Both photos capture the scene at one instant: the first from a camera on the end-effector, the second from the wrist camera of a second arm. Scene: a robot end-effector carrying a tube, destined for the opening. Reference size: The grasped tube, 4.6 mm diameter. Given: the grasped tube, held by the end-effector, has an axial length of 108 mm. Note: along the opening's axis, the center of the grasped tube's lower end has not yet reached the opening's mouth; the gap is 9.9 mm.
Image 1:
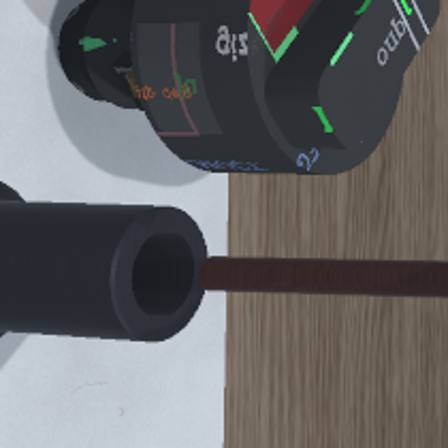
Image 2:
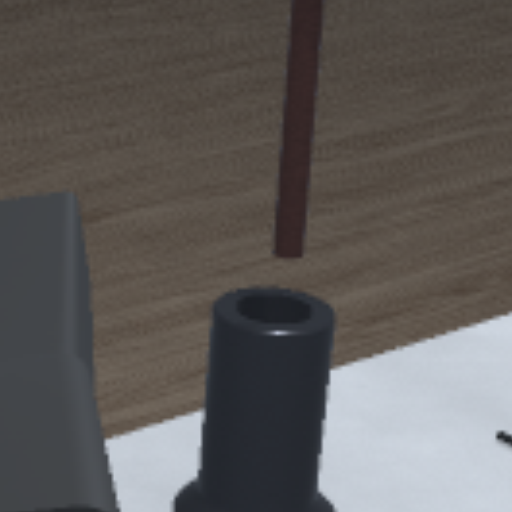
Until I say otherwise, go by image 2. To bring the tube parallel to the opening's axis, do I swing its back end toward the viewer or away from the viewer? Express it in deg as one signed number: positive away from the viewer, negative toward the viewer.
+1

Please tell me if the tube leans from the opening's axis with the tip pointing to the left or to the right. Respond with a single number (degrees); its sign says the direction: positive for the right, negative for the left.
+1

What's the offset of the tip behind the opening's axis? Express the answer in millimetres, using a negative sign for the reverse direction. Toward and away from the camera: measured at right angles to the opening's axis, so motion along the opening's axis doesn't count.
-2

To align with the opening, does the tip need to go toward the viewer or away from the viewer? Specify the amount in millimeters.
Away, 2 mm
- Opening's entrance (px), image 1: [164, 273]
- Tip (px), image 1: [211, 273]
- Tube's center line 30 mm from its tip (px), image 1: [408, 278]
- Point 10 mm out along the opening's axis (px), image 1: [224, 276]
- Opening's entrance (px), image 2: [274, 308]
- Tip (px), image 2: [288, 253]
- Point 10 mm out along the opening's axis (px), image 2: [279, 247]
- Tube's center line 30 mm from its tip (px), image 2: [303, 56]
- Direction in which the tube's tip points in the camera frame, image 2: [0.00, 0.91, 0.42]
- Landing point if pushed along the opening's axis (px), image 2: [282, 315]
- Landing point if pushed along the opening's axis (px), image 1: [151, 270]

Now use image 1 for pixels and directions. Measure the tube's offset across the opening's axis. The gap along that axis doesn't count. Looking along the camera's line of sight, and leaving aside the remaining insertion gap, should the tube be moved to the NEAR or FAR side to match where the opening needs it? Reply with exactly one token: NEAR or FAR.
FAR
